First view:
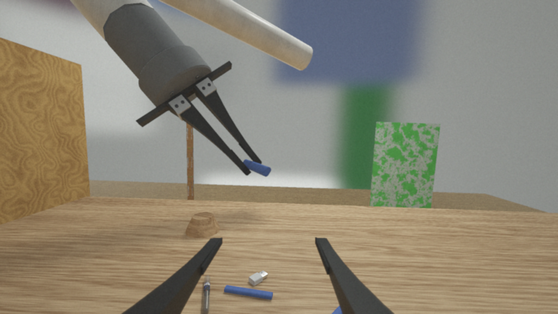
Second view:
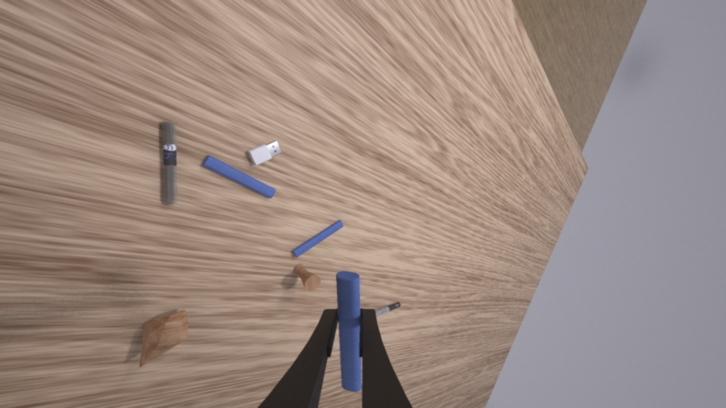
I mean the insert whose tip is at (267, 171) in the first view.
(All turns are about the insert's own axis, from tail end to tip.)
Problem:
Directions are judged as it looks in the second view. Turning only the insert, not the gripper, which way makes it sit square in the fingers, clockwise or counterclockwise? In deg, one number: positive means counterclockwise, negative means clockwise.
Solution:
+17

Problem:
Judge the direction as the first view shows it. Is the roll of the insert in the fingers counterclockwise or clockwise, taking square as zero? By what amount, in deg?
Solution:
counterclockwise, 17 degrees

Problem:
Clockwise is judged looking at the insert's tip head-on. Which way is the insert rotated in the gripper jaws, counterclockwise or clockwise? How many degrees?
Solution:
counterclockwise, 17 degrees
